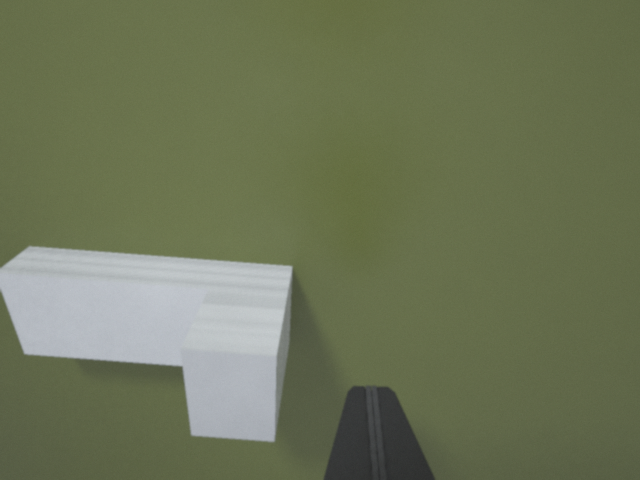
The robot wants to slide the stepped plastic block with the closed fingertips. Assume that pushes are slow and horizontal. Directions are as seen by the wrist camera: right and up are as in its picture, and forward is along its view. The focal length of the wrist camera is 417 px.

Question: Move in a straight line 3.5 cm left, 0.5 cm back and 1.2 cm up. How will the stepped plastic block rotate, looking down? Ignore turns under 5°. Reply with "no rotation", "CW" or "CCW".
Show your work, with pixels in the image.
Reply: The push goes from [370, 391] to [227, 350].
In the image, it goes mostly left.
The center of mass is at [180, 324]. Projected to the push's height, it's at [157, 370].
The push's line passes above the center of mass.
Pushing left, above the center of mass, turns it counterclockwise.
Answer: CCW
